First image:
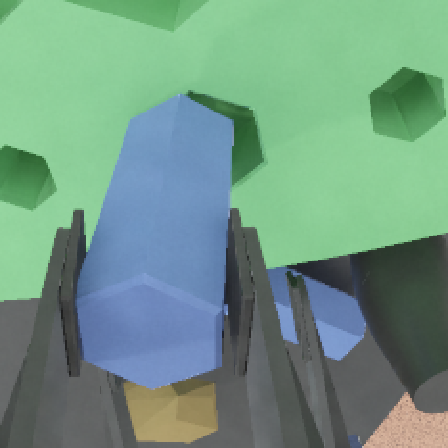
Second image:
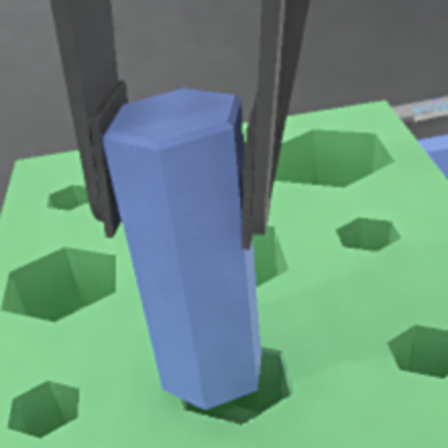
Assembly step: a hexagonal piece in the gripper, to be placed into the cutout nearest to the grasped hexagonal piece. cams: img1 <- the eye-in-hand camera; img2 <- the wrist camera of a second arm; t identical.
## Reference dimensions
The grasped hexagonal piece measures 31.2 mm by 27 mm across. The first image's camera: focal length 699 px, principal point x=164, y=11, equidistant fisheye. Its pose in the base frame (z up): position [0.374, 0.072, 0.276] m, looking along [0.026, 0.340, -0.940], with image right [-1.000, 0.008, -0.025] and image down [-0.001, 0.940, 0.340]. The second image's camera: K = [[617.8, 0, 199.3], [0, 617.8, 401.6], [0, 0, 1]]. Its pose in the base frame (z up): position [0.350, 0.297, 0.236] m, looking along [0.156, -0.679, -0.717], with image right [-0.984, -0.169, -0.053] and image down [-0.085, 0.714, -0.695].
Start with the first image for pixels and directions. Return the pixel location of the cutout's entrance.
x=205, y=147

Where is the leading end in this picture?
x=182, y=143

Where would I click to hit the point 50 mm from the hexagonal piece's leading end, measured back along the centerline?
x=161, y=261

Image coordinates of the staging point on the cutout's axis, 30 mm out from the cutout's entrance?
x=200, y=214

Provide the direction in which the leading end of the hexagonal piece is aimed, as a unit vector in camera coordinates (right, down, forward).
[0.11, -0.33, 0.94]

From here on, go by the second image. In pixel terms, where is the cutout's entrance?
x=234, y=379

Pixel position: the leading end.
x=213, y=374

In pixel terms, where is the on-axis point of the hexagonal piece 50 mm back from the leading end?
x=188, y=216

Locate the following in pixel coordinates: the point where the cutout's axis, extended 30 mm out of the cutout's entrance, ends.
x=224, y=294

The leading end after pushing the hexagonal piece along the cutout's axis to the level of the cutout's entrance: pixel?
x=213, y=375

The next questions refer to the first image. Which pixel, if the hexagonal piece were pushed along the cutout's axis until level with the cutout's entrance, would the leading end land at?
x=182, y=142

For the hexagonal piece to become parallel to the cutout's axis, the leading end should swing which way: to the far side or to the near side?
Near side

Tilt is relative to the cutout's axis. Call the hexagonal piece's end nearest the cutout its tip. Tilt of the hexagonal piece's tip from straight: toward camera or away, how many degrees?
Away, 1.7°

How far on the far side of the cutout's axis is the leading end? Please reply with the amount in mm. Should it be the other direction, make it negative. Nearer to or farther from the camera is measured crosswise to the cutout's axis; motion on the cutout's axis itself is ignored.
-1

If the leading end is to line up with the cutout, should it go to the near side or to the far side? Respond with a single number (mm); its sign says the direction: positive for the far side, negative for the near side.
1

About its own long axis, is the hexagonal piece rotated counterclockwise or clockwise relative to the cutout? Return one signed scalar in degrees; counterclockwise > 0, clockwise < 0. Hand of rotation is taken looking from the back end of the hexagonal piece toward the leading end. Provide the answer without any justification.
-12.9

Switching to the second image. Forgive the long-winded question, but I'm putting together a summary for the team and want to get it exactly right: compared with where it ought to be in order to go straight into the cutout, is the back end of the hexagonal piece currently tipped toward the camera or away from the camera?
Away
